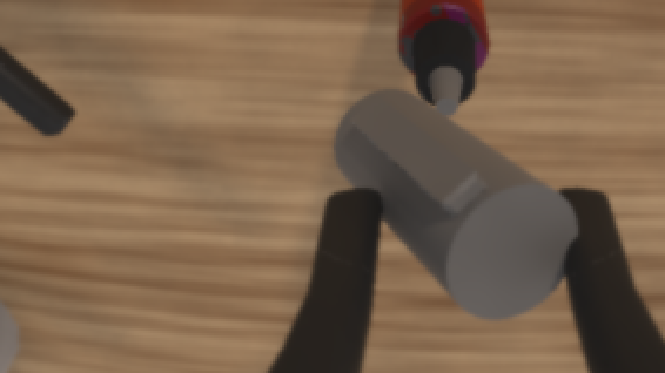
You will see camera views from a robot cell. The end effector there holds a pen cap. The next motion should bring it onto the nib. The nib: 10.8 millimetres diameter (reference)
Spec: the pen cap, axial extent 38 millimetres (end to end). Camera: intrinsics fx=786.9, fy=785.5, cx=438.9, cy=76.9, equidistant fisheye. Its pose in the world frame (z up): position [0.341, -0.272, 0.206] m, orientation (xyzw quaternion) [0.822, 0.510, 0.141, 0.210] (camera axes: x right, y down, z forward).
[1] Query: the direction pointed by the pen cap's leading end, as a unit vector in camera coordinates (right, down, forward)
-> [-0.42, -0.25, 0.88]
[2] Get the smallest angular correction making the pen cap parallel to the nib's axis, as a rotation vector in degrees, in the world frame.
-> [27, 1, 0]
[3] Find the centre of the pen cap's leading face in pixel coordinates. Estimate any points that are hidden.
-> [385, 141]
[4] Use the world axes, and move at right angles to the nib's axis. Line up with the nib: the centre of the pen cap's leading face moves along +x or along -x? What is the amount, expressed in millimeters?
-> +x, 1.8 mm
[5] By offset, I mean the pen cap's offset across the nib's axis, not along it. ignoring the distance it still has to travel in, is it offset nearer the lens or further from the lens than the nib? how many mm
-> further from the lens, 2.6 mm
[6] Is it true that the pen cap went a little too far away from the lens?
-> Yes
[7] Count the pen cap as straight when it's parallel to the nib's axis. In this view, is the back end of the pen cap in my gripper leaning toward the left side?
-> No
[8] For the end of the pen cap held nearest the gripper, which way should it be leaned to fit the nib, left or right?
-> left
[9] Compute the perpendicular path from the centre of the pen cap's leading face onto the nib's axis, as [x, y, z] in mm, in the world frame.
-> [1.8, 9.1, 0.0]
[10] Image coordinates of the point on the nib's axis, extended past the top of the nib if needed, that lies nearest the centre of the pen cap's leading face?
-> [447, 127]
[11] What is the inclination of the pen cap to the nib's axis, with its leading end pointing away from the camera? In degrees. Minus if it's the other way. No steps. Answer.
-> 14.2
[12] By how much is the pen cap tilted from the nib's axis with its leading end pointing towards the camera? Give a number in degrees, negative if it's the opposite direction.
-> -14.2
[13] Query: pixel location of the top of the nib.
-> [446, 107]
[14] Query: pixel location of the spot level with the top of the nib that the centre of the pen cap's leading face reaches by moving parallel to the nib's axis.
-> [387, 121]
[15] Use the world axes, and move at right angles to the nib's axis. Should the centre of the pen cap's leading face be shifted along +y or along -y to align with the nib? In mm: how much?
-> +y, 9.1 mm
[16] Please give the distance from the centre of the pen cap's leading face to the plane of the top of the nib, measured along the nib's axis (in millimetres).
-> 5.4 mm
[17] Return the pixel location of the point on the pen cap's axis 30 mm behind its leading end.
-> [481, 225]
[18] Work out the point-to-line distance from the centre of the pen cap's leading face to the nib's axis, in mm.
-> 9.3 mm
